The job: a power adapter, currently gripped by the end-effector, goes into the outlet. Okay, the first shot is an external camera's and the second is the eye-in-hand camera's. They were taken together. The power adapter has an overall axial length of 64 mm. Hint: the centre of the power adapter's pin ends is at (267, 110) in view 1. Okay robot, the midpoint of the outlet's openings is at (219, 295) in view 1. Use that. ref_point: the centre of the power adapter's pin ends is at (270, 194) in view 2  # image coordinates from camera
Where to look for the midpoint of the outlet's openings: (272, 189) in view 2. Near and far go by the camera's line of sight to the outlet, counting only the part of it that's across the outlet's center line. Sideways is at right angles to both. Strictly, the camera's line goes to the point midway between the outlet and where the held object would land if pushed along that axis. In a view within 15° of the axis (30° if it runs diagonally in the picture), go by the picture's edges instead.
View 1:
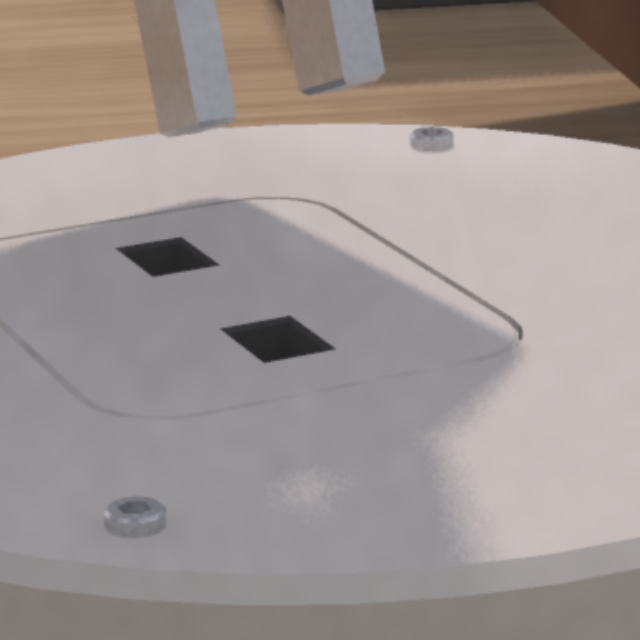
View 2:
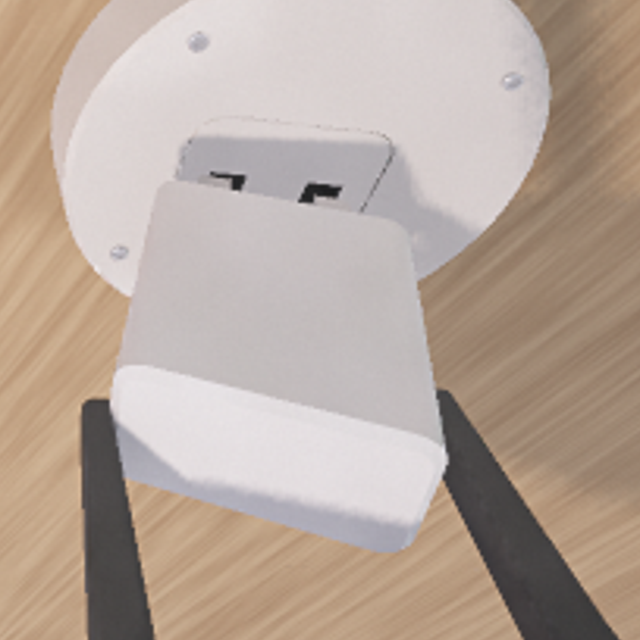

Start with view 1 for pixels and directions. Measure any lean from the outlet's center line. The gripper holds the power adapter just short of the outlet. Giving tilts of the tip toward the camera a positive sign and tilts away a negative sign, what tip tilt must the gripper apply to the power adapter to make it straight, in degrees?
-20°
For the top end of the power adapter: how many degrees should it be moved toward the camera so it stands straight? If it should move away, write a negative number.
+20°
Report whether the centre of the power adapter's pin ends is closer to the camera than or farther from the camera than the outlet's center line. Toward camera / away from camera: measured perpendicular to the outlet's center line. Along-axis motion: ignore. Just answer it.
farther
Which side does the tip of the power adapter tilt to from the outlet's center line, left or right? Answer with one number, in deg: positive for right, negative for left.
9
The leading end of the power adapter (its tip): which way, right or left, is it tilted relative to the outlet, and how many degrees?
Right, 9°
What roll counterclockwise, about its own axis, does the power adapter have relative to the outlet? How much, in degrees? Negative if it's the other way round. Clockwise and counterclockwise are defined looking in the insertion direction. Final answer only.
10
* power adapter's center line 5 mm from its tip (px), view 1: (256, 49)
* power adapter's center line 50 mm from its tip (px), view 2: (263, 386)
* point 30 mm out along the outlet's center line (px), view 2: (329, 294)
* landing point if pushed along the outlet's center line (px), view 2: (250, 156)
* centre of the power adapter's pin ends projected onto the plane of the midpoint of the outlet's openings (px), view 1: (271, 250)
